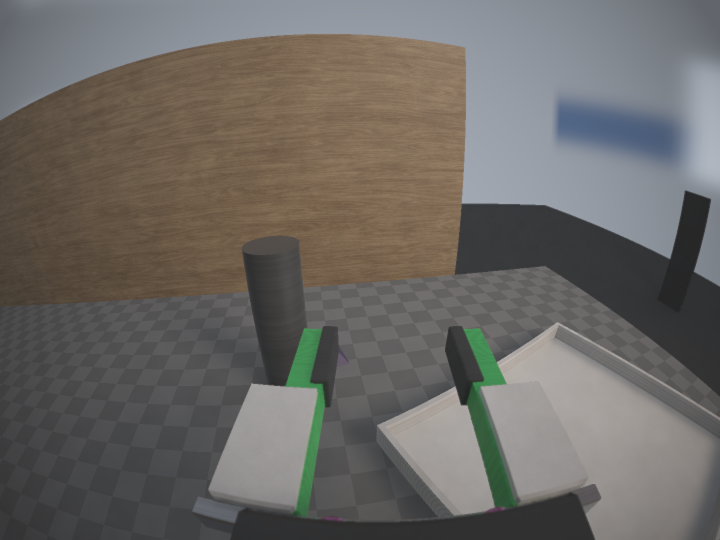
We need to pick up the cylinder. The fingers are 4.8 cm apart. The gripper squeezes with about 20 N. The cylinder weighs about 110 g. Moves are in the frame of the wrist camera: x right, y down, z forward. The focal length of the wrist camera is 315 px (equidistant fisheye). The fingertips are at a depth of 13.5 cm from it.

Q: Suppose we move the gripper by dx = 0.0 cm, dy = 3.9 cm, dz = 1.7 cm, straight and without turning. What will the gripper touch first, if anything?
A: Nothing

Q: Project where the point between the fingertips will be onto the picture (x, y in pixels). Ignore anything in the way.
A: [388, 404]

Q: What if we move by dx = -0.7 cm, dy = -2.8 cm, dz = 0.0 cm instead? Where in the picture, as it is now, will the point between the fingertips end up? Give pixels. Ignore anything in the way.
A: [377, 276]

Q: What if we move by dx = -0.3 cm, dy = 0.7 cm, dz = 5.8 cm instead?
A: [379, 329]

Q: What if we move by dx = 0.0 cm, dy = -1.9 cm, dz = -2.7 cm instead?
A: [401, 302]

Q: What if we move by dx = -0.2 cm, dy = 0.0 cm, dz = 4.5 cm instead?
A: [381, 322]
